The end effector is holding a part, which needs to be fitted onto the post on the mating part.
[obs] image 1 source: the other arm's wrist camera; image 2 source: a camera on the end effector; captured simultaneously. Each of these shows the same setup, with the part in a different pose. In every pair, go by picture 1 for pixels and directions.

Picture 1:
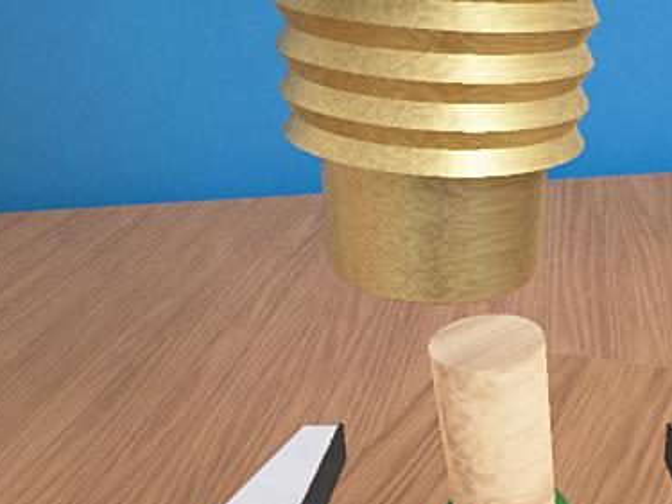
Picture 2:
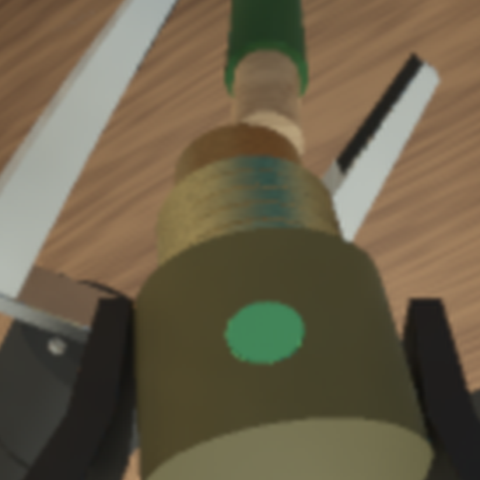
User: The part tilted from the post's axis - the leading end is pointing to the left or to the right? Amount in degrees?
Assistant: 9° left
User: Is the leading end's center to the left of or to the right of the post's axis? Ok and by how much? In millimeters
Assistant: 5.9 mm left
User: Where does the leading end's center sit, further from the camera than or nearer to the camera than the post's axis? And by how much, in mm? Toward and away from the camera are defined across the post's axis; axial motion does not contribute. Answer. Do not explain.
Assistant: 1.7 mm nearer
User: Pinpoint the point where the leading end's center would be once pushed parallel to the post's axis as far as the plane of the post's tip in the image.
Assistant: (446, 351)
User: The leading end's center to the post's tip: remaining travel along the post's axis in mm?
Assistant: 13.9 mm

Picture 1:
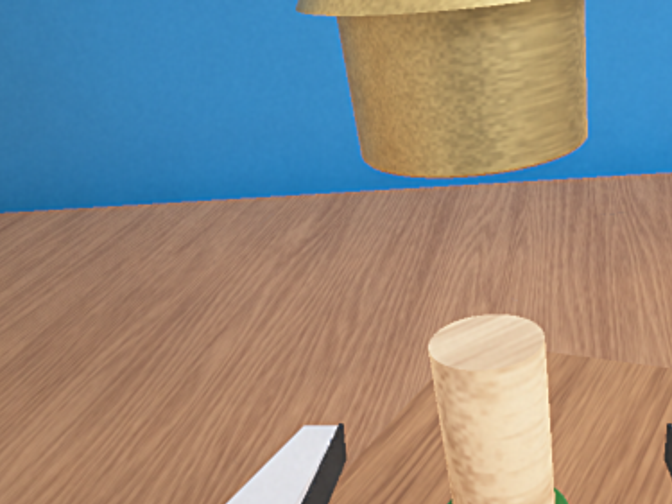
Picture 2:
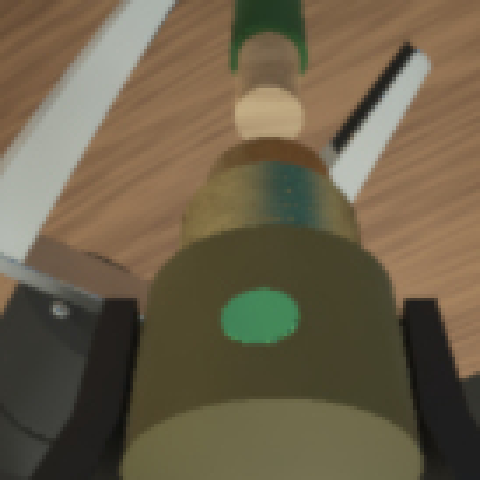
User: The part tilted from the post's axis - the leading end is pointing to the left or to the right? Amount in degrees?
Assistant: 0°
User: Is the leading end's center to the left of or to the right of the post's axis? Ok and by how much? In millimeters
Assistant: 1.2 mm right
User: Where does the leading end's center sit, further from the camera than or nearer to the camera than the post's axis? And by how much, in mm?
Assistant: 1.8 mm nearer
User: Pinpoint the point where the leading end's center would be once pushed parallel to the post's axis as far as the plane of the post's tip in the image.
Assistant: (495, 345)
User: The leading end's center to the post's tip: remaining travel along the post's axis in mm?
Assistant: 28.2 mm

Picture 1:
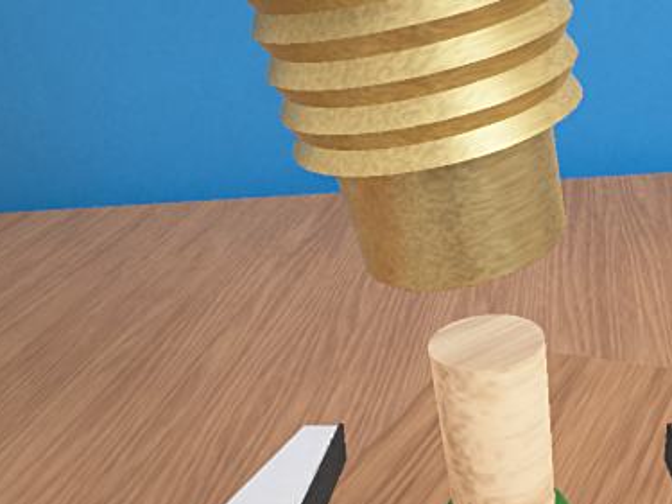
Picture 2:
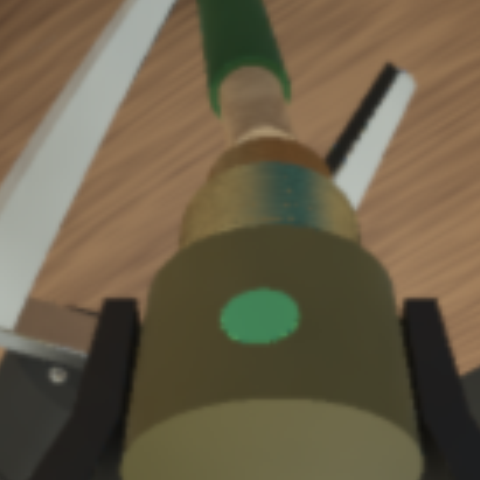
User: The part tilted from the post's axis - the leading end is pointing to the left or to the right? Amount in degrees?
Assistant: 6° right
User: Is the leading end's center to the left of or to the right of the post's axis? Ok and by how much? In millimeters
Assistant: 1.5 mm left
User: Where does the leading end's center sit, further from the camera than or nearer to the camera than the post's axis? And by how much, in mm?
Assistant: 1.1 mm further
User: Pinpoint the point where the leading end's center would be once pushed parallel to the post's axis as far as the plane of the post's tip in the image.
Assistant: (476, 338)
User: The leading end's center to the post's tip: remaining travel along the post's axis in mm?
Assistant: 15.0 mm

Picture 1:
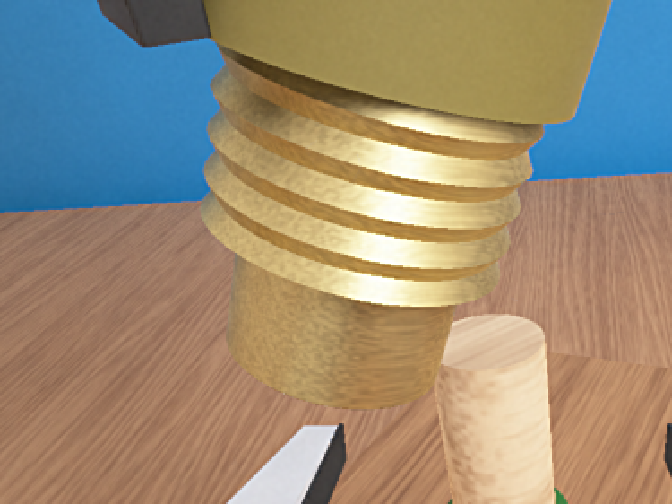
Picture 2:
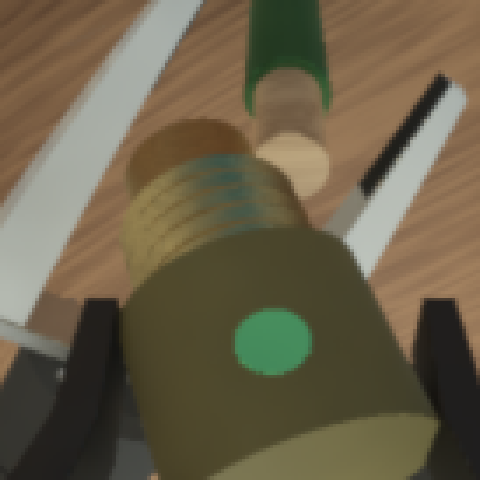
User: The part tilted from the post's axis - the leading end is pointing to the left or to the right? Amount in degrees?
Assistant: 21° left
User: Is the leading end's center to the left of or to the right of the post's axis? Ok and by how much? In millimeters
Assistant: 20.9 mm left
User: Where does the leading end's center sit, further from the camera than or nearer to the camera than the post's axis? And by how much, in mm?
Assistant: 5.9 mm nearer
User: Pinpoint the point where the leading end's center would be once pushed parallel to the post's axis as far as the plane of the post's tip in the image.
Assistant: (343, 383)
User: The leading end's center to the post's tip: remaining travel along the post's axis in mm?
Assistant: 5.1 mm
